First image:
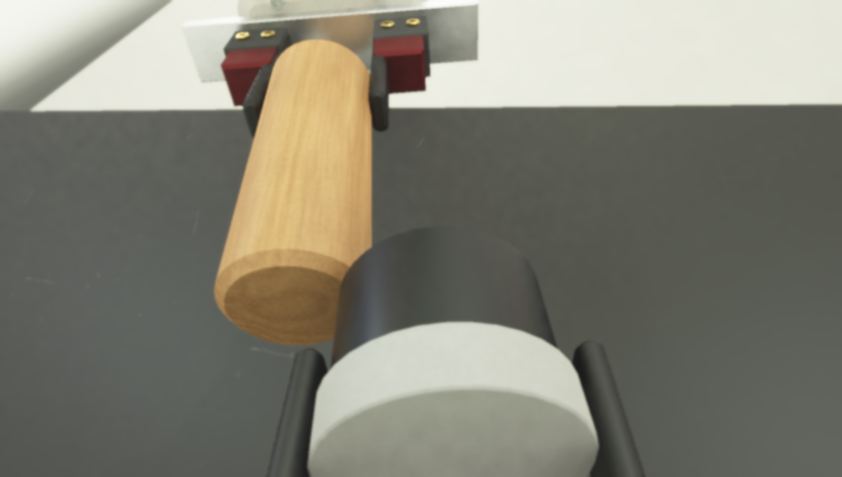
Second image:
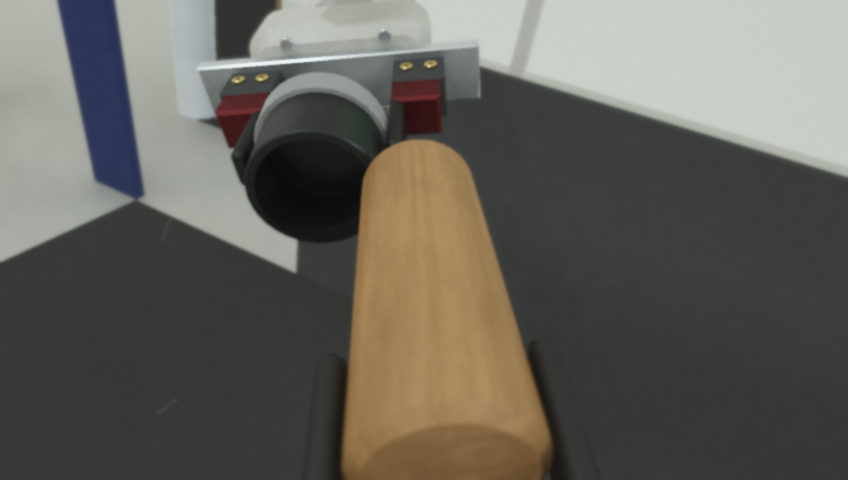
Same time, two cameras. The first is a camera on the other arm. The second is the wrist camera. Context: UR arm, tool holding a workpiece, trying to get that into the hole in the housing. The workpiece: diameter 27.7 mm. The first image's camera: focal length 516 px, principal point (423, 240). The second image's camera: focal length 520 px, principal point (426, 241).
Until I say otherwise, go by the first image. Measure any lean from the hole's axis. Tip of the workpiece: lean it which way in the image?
Left

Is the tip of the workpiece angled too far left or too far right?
Too far right

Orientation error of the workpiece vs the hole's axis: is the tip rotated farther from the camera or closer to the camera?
Farther

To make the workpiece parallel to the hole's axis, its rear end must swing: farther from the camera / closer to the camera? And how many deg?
Farther, 5.9 degrees

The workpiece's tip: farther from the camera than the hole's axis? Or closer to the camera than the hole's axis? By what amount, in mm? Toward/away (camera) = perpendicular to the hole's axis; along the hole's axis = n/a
Farther, 5.0 mm

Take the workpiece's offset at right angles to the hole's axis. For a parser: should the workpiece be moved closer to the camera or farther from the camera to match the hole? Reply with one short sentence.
It should be moved closer to the camera.
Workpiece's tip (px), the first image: (293, 309)
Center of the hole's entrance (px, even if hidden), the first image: (438, 302)
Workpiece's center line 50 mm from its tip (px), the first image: (315, 143)
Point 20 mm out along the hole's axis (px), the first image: (432, 230)
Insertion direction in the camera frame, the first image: [0.05, 0.65, -0.76]
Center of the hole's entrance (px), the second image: (315, 192)
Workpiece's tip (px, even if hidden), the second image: (417, 187)
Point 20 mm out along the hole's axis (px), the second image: (306, 243)
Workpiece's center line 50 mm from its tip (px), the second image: (432, 325)
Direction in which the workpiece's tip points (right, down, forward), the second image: [-0.07, -0.56, 0.82]
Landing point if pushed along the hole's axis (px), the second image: (417, 184)
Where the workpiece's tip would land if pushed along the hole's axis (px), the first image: (292, 315)

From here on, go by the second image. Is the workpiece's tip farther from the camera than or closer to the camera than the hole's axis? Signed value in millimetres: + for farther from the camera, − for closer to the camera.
-4.4

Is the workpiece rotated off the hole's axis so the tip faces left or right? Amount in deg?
Right, 0.2 degrees
